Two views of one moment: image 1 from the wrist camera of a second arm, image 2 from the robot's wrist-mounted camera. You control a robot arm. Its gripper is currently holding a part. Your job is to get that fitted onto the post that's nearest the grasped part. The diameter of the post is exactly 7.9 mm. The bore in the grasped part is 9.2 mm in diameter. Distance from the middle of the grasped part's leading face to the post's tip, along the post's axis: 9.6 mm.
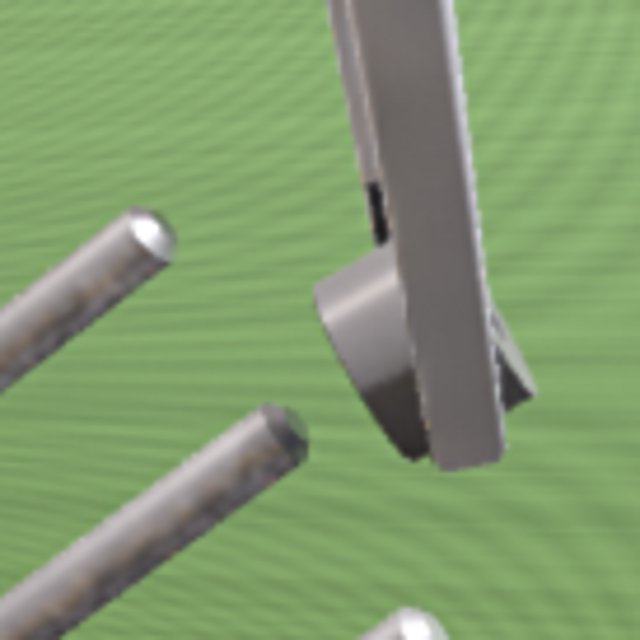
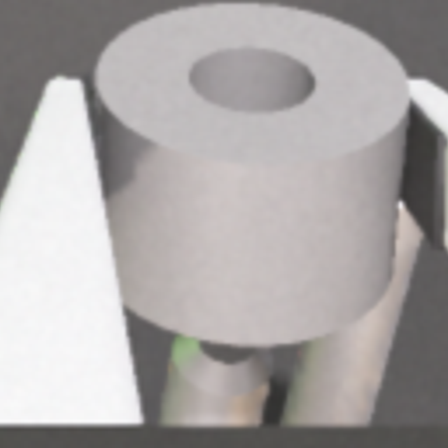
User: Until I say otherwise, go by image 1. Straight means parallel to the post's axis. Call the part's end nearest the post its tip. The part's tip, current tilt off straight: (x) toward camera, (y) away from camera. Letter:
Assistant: x

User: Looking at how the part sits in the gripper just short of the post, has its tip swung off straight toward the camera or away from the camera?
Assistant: Its tip has swung 10° toward the camera.
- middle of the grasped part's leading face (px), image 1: (362, 374)
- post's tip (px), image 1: (296, 423)
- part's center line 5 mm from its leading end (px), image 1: (402, 352)
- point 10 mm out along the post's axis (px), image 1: (365, 373)
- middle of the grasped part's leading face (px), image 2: (241, 255)
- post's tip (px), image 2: (226, 341)
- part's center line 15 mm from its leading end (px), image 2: (251, 85)
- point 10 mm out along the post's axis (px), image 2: (245, 252)
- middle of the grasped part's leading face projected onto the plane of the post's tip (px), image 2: (223, 341)
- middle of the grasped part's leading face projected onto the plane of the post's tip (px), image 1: (296, 422)
